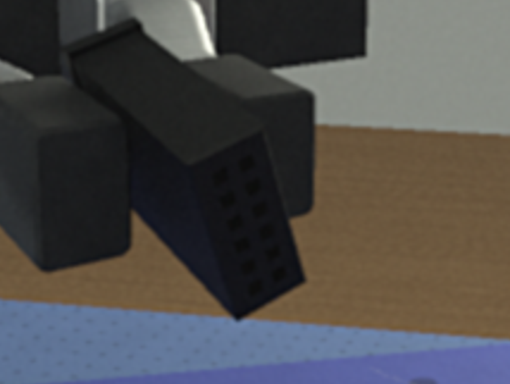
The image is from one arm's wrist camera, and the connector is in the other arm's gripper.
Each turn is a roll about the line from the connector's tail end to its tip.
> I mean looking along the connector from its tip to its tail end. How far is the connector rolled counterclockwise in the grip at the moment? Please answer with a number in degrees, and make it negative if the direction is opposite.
+18
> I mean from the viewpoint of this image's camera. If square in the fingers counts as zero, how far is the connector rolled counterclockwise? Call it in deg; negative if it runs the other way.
+18
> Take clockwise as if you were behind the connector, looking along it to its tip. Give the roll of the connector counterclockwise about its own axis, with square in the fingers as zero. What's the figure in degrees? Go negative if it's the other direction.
-18
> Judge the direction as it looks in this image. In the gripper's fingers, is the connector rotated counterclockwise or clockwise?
Counterclockwise
